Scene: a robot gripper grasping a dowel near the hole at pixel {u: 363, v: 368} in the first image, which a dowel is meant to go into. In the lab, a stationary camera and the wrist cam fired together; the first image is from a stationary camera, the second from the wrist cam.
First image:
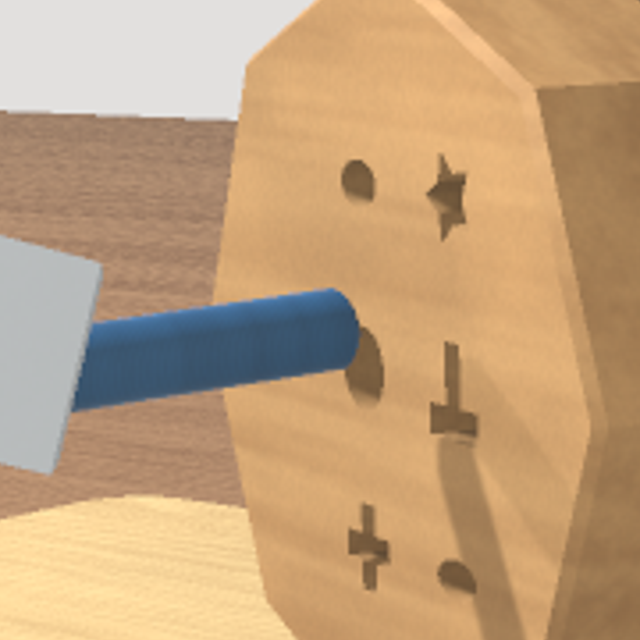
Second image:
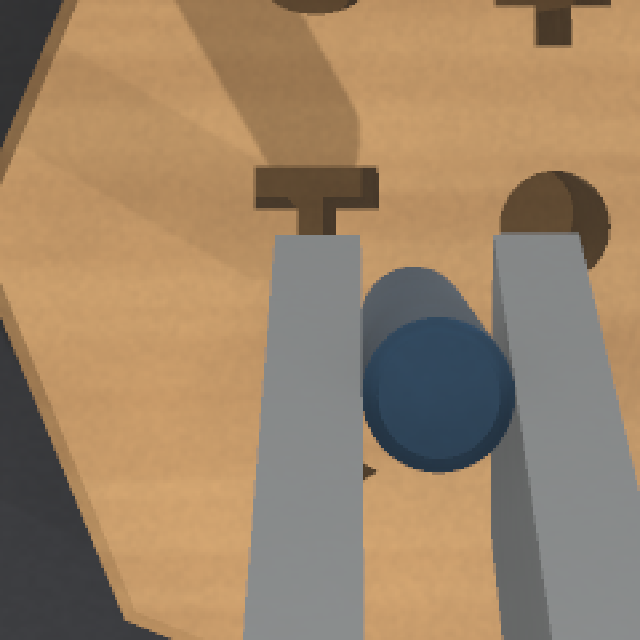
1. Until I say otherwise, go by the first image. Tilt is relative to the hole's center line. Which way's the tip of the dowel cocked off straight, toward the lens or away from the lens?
Away
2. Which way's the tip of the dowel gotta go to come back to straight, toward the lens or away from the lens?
Toward
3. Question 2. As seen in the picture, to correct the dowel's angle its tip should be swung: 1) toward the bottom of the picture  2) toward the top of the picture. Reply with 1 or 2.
1
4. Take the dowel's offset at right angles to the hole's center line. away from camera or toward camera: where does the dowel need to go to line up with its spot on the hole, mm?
away from camera, 13.1 mm
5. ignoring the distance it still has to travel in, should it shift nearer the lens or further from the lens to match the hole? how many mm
further from the lens, 13.1 mm
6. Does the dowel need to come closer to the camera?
No.
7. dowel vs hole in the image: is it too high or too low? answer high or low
high
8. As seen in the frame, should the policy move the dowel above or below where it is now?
Below
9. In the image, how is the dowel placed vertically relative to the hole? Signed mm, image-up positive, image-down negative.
+4.3 mm
